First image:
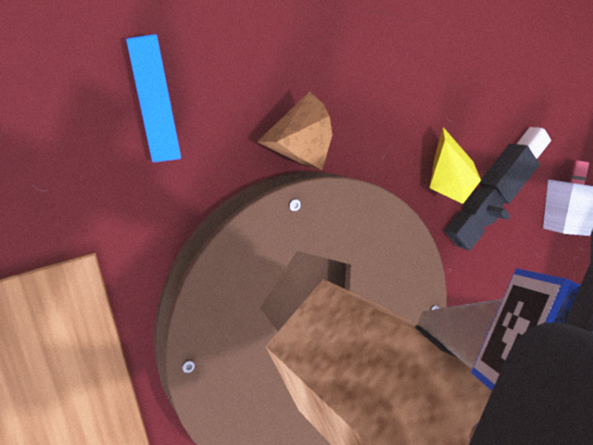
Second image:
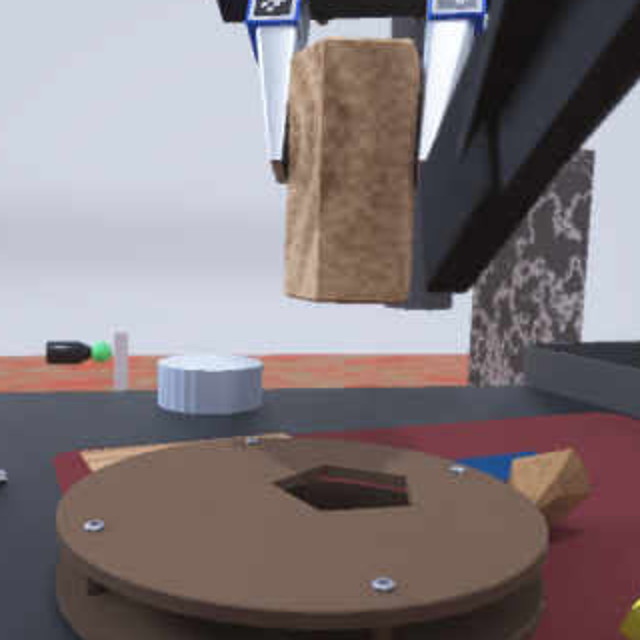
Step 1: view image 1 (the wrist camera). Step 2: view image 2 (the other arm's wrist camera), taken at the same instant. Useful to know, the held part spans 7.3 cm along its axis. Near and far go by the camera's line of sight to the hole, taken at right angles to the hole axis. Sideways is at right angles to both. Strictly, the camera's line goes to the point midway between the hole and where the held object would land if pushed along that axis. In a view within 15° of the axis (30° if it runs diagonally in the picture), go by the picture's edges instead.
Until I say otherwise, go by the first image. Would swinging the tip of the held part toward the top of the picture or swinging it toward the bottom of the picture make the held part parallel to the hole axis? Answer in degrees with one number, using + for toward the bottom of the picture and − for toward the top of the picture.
0

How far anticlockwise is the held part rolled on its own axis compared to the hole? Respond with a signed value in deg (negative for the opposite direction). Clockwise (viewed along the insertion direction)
-9

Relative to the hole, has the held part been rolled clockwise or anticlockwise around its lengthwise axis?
clockwise

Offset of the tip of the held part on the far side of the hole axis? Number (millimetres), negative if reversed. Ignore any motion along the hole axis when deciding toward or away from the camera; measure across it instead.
-21

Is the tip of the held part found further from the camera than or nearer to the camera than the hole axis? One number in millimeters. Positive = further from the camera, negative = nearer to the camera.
-21
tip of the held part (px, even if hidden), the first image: (328, 344)
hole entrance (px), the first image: (311, 300)
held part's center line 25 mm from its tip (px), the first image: (376, 380)
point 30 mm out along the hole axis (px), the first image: (351, 327)
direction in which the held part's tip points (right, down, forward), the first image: [-0.45, -0.19, 0.87]
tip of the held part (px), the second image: (350, 299)
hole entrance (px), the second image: (346, 487)
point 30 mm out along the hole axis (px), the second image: (350, 383)
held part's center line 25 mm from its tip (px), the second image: (353, 217)
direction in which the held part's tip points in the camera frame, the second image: [-0.02, 0.99, 0.12]
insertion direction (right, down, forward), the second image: [-0.02, 0.99, 0.12]
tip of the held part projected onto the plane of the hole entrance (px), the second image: (344, 463)
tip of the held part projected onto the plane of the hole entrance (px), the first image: (259, 291)

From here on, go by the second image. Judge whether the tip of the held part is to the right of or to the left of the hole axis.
left
